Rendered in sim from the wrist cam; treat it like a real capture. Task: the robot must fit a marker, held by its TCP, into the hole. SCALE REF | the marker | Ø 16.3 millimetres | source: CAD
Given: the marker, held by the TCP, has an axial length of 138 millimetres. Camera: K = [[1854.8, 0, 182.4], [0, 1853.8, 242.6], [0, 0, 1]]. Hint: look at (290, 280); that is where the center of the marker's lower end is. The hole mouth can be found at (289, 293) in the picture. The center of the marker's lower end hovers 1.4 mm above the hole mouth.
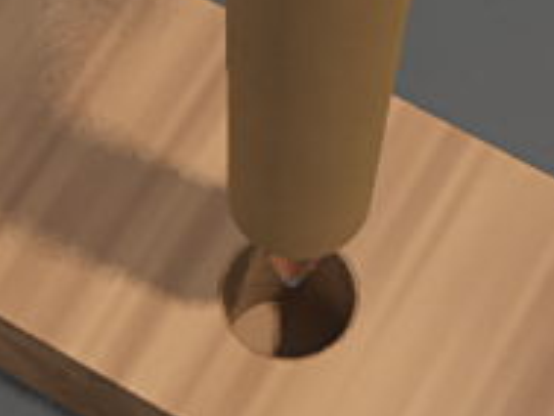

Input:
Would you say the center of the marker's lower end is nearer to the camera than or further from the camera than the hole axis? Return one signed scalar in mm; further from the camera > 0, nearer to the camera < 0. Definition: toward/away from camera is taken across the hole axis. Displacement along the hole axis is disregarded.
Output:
1
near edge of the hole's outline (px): (283, 356)
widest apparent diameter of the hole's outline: 134 px
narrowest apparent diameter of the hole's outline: 125 px
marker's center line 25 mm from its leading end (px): (297, 205)
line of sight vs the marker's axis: 20 deg
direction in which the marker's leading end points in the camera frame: [0.02, 0.37, 0.93]
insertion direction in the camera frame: [0.02, 0.37, 0.93]
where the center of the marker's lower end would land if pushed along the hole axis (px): (290, 284)
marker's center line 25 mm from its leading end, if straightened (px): (297, 205)
